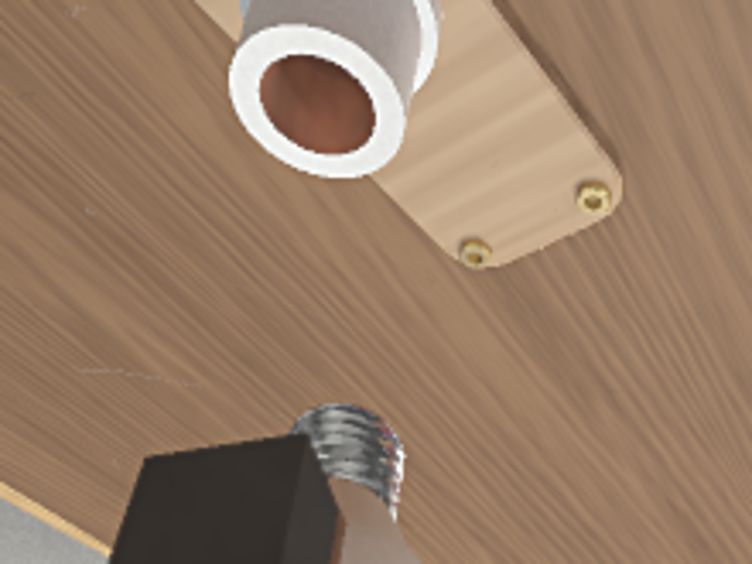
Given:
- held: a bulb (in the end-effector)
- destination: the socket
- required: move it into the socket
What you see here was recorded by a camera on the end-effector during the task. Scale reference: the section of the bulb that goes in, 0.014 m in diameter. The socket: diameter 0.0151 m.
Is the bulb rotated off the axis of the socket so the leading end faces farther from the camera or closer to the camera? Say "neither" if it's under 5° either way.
Farther
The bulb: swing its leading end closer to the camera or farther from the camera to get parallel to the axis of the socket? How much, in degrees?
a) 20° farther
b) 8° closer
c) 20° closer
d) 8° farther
c
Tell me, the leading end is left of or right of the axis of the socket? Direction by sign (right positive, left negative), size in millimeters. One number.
12.4
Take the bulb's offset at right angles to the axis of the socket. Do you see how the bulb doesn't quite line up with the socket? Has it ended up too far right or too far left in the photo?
It's ended up too far right.
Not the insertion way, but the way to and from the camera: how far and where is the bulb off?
1.3 mm too far from the camera
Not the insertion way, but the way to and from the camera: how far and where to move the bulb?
1.3 mm closer to the camera
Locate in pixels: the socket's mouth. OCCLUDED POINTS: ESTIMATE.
(317, 107)
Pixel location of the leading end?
(345, 448)
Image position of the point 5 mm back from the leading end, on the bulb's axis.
(341, 475)
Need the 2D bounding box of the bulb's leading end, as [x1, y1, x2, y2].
[288, 400, 402, 493]
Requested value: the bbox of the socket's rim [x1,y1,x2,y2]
[258, 54, 375, 155]
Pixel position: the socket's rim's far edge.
(309, 151)
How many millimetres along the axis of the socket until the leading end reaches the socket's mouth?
47.0 mm
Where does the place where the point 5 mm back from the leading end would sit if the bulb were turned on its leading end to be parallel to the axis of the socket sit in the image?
(338, 485)
